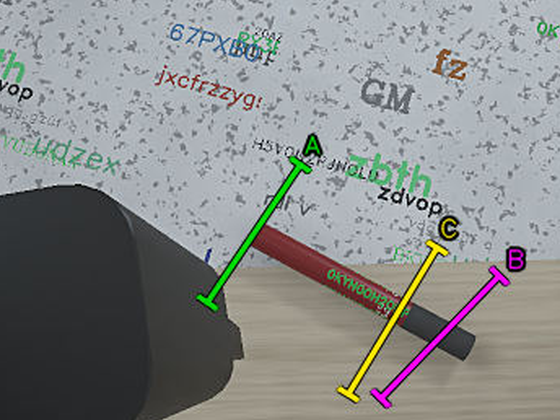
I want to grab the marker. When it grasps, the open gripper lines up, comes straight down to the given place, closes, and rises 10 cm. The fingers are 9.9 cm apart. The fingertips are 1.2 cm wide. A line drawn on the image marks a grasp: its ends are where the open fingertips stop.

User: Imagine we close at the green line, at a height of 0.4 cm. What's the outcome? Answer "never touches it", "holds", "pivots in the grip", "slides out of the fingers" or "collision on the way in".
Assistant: holds
